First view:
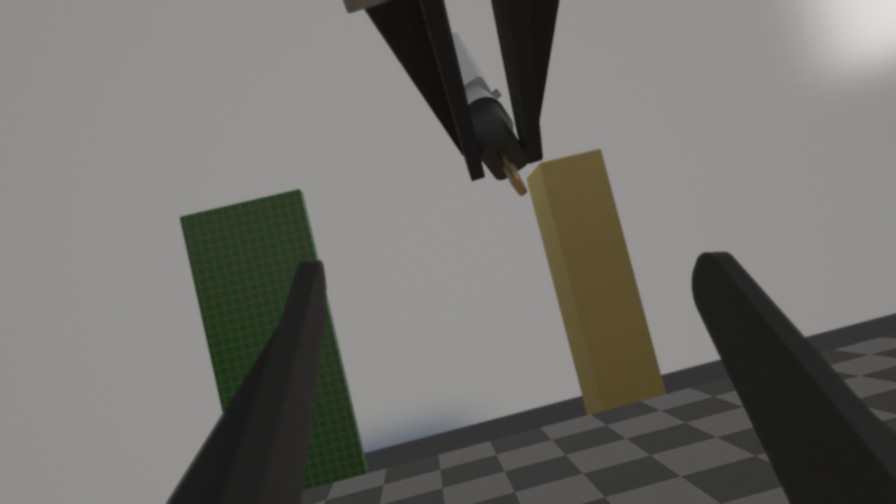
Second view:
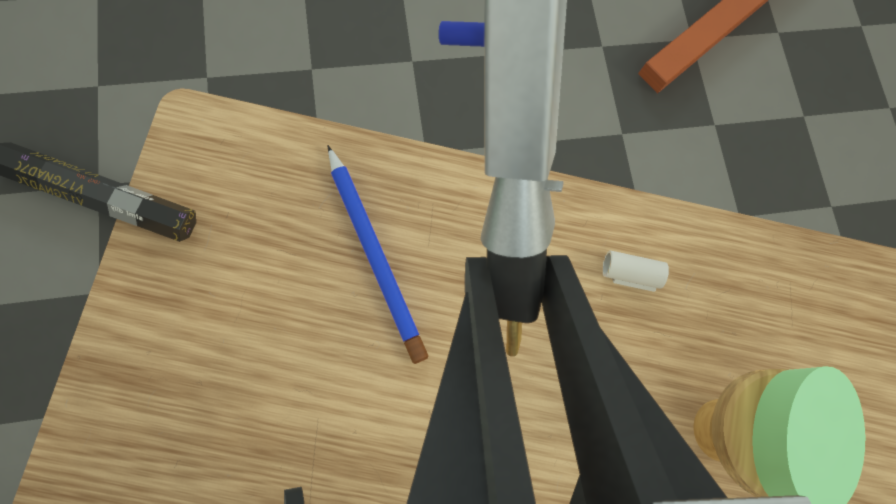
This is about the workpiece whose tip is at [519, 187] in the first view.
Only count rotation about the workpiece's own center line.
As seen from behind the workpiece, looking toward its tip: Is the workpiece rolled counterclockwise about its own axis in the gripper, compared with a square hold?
no
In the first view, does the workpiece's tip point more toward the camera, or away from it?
toward
